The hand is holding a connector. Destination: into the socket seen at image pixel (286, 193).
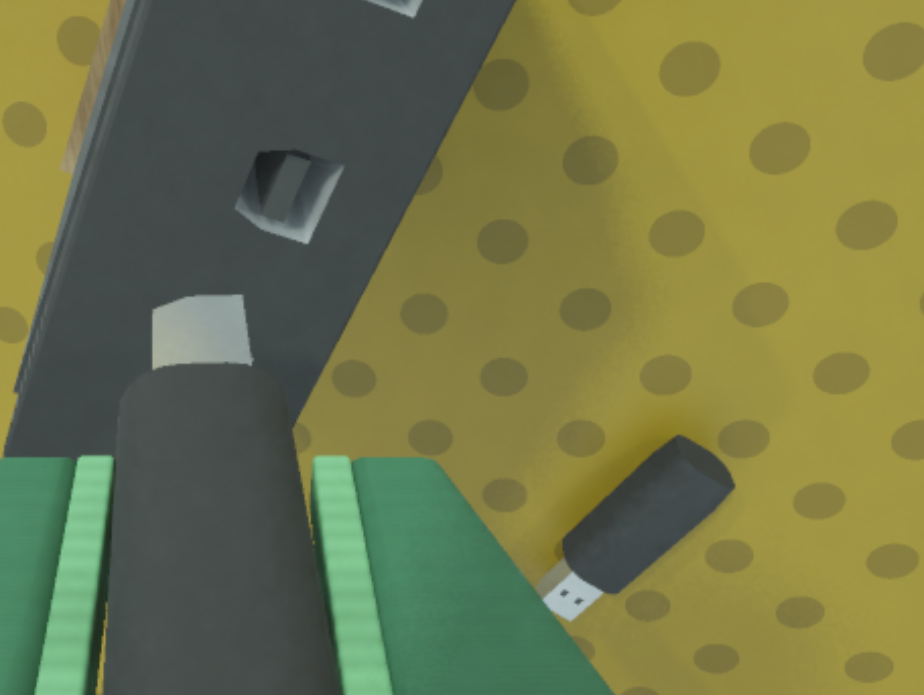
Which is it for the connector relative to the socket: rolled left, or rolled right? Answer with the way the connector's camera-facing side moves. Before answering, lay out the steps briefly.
Across its tip, its midline runs from (154, 335) to (241, 333)
Matched to the socket, that would run from (156, 323) to (238, 345)
So it's rolled about 20° left
=> left

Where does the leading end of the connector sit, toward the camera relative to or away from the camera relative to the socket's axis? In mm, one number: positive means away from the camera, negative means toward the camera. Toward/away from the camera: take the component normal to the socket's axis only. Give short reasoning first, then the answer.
Tip at (197, 334), socket at (286, 193)
Gap along the axis ≈ 9.4 mm
Pushed straight in, it lands at (197, 275)
Its miss has a component of 75.1 px away from the camera
Scale that way ≈ 9.71 px/mm
Offset = 75.1 / 9.71 = 7.7 mm
=> +7.7

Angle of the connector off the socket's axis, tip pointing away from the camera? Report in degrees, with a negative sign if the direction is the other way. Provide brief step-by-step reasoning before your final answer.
Tip at (197, 334)
30 mm back along its center line: (216, 649)
If it were straight, that would be at (196, 645)
The difference has a component of 5.2 px away from the camera
At about 11.58 px/mm, that's 5.2 / 11.58 = 0.4 mm
Its tail end leans asin(0.4 / 30) = 1° that way, so its tip points toward the camera
=> -1

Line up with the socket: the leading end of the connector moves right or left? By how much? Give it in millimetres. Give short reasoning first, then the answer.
Tip at (197, 334), socket at (286, 193)
Gap along the axis ≈ 9.4 mm
Pushed straight in, it lands at (197, 275)
Its miss has a component of 94.3 px left
Scale that way ≈ 11.11 px/mm
Offset = 94.3 / 11.11 = 8.5 mm
=> 8.5 mm right

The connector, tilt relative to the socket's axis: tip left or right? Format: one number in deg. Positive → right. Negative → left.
-2

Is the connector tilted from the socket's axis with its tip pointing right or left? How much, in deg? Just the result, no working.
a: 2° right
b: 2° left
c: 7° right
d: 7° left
b

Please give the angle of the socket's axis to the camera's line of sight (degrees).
27
